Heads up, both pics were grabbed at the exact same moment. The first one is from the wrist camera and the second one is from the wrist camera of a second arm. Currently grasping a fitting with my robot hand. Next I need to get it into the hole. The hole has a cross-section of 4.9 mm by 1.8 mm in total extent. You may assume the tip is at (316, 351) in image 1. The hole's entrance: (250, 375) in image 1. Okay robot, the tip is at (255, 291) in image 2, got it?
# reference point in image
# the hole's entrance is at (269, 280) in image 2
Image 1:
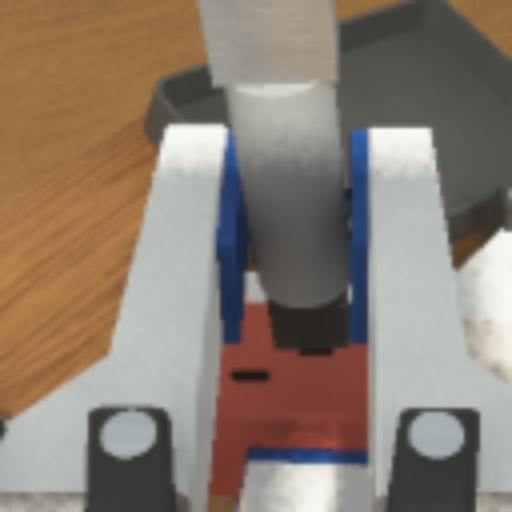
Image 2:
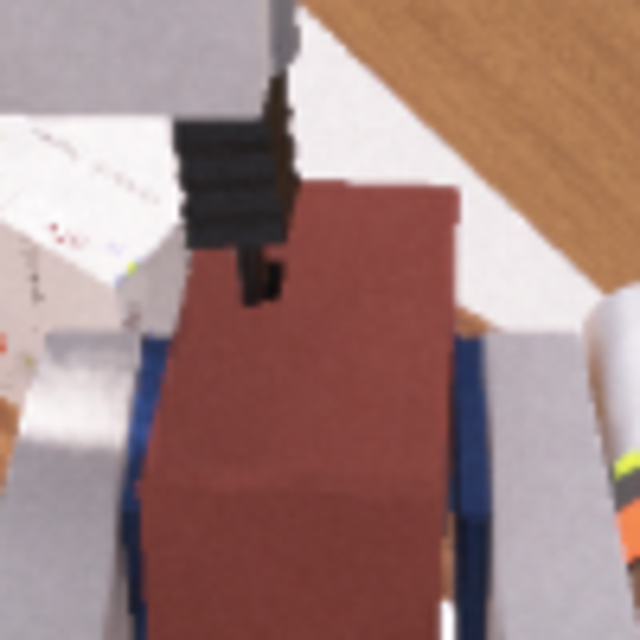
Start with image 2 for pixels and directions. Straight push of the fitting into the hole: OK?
Not yet. Swing the fitting's rear end 5 deg right and 8 deg closer to the camera, pivoting on its tip. Move the fitting 0.9 mm right and 7.7 mm farther from the camera. Then slide it straight in.
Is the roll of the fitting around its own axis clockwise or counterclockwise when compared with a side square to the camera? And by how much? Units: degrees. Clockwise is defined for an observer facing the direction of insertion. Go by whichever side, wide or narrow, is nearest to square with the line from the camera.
Hard to tell from this view: probably between 44 deg clockwise and 5 deg clockwise. I'd look again from closer, or from another side.
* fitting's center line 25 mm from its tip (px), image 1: (298, 223)
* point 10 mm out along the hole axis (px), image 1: (252, 321)
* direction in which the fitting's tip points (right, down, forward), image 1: [0.06, 0.76, 0.65]
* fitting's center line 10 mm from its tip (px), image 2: (235, 146)
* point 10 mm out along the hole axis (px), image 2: (266, 152)
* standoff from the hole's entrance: 4.8 mm
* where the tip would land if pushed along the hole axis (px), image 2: (257, 353)
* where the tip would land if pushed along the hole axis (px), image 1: (314, 377)
